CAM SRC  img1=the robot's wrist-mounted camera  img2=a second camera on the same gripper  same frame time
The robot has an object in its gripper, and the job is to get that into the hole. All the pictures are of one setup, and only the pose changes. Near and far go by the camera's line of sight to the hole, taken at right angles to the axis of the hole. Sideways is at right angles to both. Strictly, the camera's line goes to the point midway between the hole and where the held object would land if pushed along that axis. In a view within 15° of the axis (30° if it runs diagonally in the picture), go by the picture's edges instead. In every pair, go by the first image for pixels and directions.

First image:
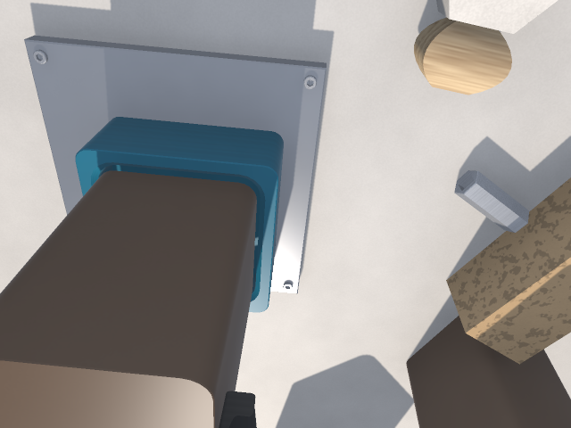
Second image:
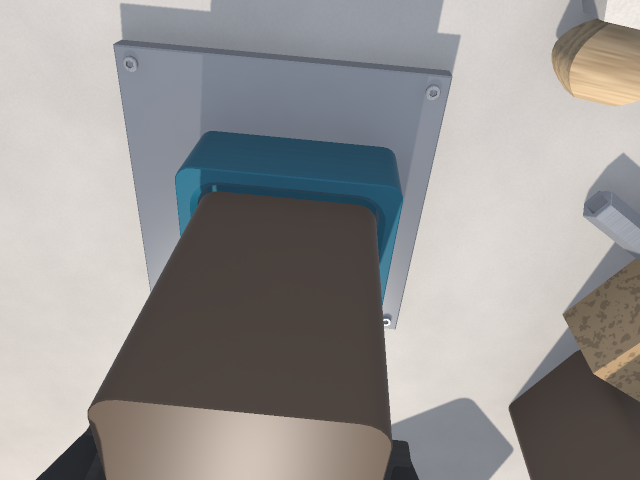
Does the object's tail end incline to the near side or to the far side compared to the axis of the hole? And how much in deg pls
0.0 deg
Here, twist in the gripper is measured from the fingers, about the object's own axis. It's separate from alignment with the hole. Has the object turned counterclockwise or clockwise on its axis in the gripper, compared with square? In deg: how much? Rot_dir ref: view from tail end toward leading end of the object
0.0 deg
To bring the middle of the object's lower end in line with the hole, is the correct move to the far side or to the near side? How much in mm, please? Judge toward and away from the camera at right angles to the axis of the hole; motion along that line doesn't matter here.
0 mm
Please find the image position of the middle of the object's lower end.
(181, 241)
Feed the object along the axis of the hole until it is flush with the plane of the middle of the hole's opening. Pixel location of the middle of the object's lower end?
(181, 240)
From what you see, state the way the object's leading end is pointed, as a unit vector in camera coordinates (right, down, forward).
[0.06, -0.56, 0.83]

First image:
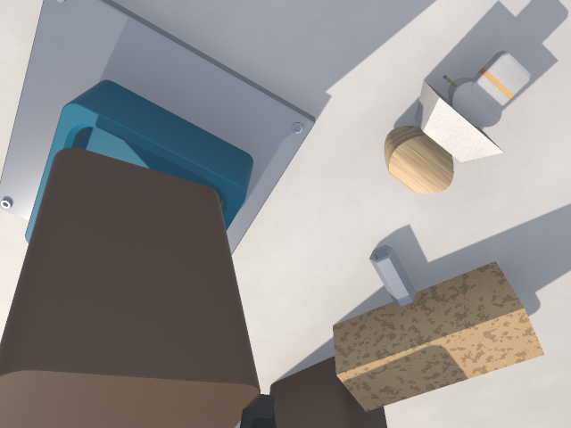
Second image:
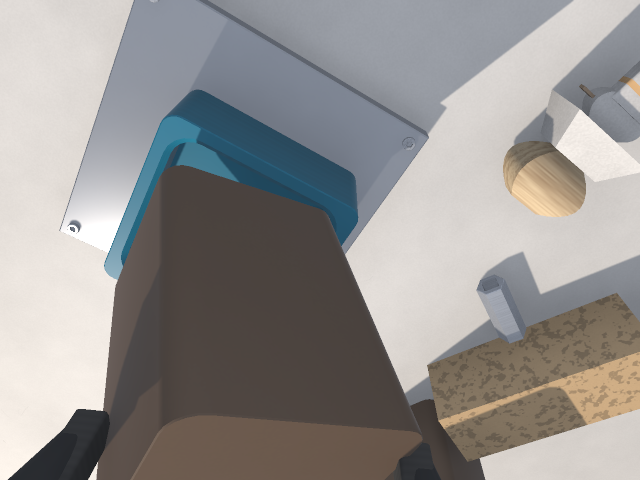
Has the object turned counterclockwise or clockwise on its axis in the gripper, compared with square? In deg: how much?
clockwise, 25.4 deg
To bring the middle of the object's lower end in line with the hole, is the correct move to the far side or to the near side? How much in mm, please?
far side, 3 mm
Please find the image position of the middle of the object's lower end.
(123, 228)
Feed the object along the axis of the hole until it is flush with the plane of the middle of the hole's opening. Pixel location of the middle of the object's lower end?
(133, 212)
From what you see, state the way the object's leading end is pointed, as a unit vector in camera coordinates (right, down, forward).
[-0.24, -0.63, 0.74]

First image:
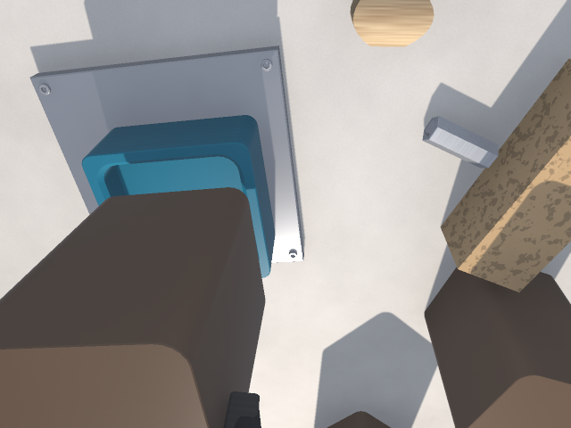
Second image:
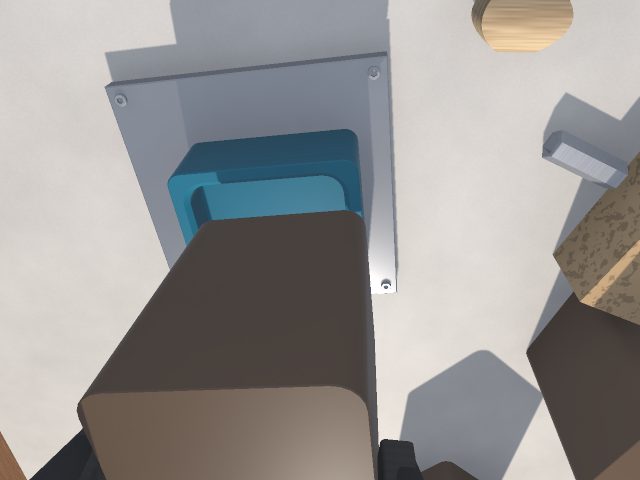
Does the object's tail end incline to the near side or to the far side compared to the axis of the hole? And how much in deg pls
near side, 5.7 deg
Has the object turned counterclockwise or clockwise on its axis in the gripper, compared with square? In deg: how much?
counterclockwise, 11.4 deg
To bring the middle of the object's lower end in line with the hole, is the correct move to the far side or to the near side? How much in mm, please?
far side, 5 mm
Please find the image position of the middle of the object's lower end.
(187, 257)
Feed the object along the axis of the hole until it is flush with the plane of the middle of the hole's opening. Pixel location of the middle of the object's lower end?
(201, 220)
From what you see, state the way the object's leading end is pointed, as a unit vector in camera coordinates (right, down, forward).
[0.08, -0.46, 0.89]
